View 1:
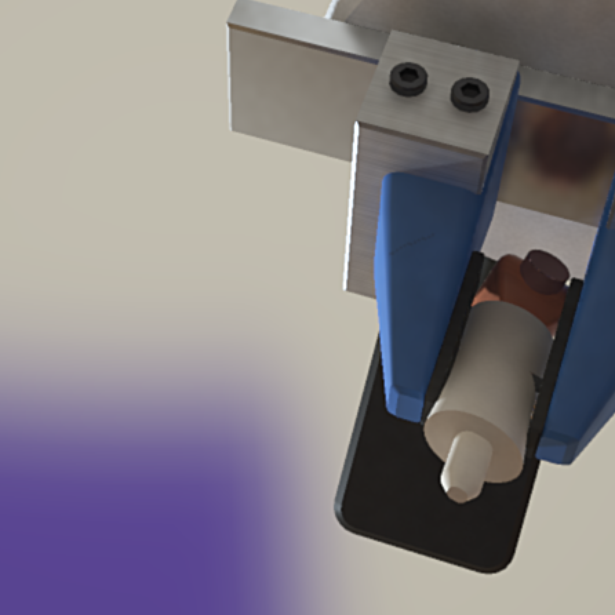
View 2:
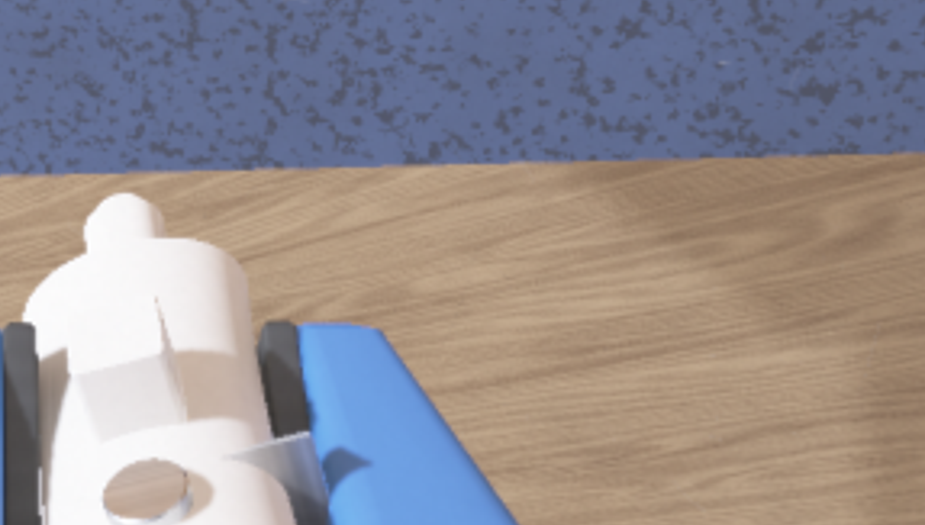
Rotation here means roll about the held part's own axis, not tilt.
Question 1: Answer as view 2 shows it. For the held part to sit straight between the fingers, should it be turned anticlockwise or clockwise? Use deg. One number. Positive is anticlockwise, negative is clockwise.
-17

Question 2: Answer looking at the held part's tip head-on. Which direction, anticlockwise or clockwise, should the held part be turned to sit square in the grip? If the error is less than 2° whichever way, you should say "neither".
Anticlockwise

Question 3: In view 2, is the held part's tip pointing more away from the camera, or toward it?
Away

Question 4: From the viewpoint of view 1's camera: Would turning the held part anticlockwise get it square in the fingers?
Yes

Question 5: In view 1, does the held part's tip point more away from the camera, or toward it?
Toward

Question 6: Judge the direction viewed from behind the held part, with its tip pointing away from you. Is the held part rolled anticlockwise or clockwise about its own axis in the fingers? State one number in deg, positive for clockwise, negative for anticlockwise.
-17
